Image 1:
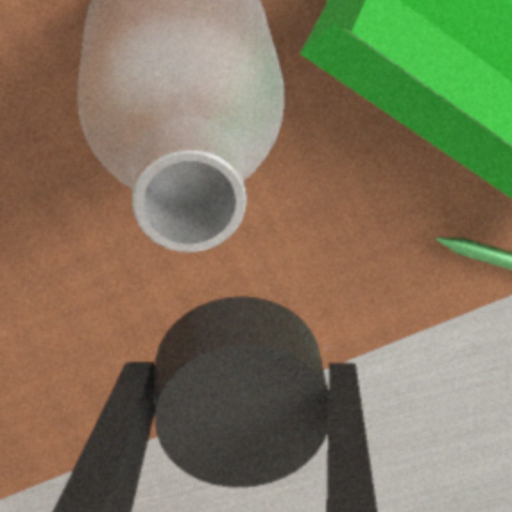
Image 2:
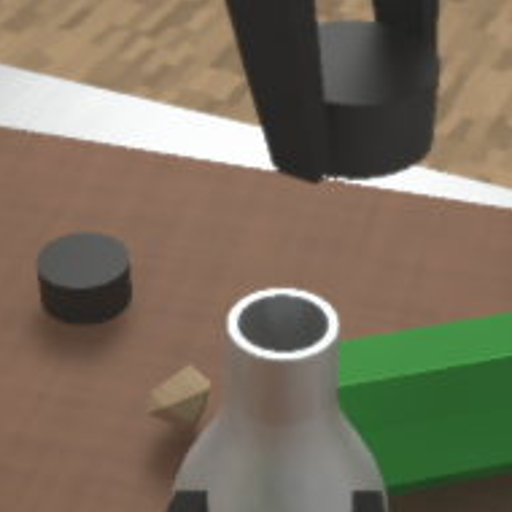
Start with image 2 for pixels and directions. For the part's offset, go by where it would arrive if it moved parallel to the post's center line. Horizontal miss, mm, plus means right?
9.8 mm
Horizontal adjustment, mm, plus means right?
-9.8 mm
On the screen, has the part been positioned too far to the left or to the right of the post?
It has been positioned too far to the right.
